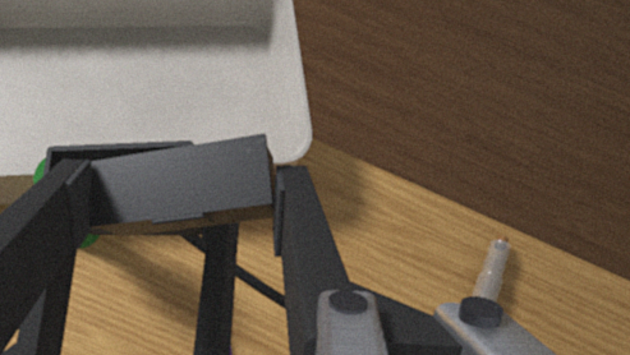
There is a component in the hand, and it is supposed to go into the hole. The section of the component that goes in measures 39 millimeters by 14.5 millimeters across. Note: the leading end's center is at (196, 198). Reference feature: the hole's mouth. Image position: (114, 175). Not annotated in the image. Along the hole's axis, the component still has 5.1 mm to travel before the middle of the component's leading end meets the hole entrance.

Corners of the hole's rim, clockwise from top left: (51, 150), (187, 145), (183, 201), (44, 203)
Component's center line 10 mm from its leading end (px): (184, 188)
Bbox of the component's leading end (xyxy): [120, 157, 279, 236]
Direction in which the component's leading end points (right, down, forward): [0.27, 0.17, 0.95]
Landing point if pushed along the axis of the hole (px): (201, 204)

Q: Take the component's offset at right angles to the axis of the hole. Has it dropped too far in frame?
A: Yes

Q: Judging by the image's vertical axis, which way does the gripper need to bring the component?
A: Up

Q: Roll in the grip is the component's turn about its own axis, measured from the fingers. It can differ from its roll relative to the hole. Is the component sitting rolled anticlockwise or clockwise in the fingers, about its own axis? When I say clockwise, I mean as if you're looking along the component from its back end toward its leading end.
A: Anticlockwise

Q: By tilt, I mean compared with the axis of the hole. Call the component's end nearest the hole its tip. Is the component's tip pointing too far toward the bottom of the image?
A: No

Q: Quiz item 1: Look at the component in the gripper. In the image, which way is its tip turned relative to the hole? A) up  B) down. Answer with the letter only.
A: A

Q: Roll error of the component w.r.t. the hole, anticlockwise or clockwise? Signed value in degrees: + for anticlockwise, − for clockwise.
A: 7.0

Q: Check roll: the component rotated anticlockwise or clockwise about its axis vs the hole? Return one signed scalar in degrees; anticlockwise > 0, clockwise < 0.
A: 7.0

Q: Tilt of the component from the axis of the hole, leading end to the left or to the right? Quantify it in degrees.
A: Right, 0.9 deg
